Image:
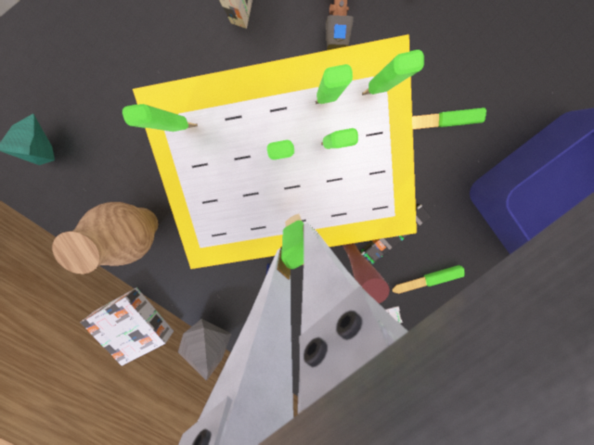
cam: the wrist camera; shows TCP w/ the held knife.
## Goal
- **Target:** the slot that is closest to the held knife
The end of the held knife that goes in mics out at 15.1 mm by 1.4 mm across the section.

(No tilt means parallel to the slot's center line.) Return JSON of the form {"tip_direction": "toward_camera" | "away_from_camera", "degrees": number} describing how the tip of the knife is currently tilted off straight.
{"tip_direction": "away_from_camera", "degrees": 4}
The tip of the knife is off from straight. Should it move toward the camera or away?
toward
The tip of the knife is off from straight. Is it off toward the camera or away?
away
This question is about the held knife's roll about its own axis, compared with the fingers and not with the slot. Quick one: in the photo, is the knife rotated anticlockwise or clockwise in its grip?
It's rotated clockwise in its grip.
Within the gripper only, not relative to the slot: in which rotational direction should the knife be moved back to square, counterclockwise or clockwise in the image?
Counterclockwise
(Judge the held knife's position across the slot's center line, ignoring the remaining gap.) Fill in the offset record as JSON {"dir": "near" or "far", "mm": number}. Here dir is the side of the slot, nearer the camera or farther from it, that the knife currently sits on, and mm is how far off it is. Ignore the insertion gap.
{"dir": "near", "mm": 9.0}
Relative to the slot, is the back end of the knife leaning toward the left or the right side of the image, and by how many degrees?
Toward the right side, 3 degrees
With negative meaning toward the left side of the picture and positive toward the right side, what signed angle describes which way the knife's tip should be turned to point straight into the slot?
+3°
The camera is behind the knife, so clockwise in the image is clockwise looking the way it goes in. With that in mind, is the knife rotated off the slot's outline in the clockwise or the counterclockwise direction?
It's rotated off in the counterclockwise direction.
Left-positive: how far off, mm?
6.2 mm
